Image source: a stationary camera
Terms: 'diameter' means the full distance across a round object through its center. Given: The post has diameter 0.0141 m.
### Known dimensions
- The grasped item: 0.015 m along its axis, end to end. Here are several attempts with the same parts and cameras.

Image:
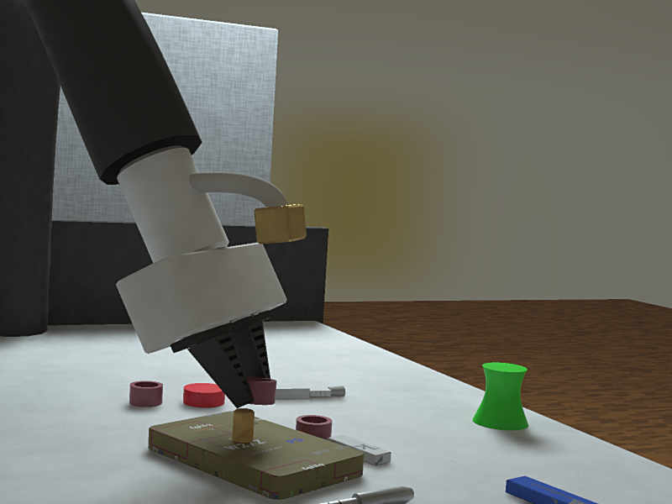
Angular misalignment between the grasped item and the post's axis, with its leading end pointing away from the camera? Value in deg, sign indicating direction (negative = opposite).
-6
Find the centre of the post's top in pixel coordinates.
[244, 410]
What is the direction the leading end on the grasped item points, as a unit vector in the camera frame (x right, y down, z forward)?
[-0.09, 1.00, -0.02]
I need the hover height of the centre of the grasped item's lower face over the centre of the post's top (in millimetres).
4 mm

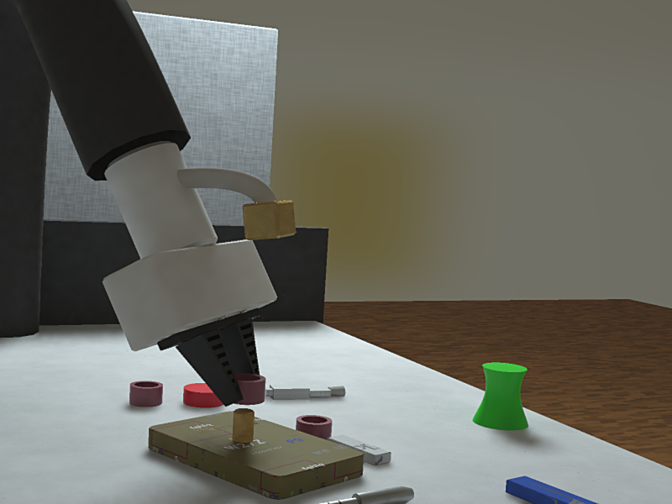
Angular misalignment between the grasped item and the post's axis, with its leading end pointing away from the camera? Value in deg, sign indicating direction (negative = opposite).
0
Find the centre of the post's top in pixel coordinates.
[244, 410]
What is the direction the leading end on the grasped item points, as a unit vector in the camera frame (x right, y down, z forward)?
[-0.06, 0.99, 0.09]
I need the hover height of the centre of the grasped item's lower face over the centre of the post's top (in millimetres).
7 mm

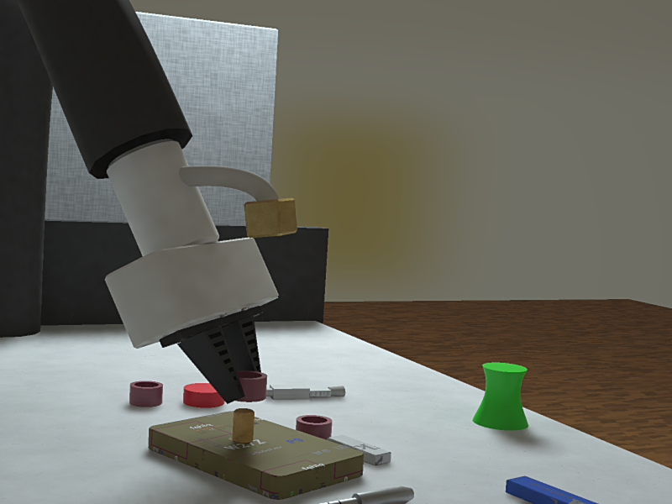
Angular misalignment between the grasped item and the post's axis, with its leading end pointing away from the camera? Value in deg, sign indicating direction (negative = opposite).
0
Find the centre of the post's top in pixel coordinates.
[244, 410]
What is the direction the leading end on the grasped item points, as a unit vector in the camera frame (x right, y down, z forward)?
[-0.06, 0.99, 0.09]
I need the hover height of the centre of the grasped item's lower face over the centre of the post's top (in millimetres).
8 mm
